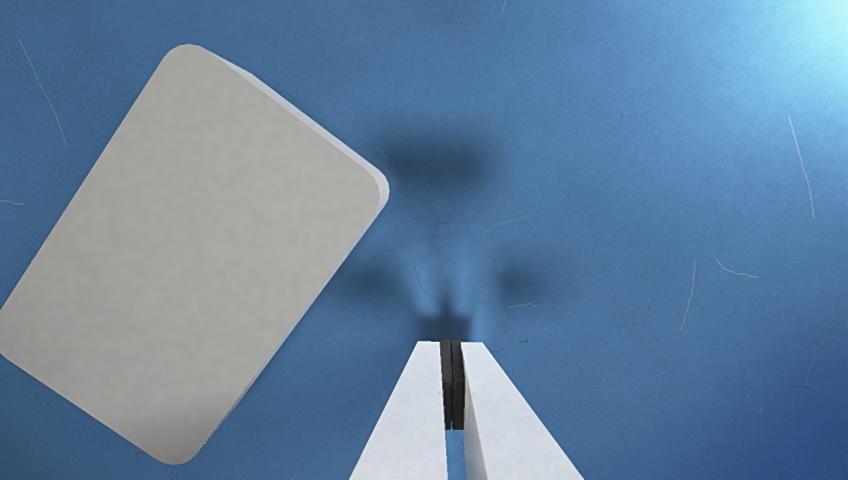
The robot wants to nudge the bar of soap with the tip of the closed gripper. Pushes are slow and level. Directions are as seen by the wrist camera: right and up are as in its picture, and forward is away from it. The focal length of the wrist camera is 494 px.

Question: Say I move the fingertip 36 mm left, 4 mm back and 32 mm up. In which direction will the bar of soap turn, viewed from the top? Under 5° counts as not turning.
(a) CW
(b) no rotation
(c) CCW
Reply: c
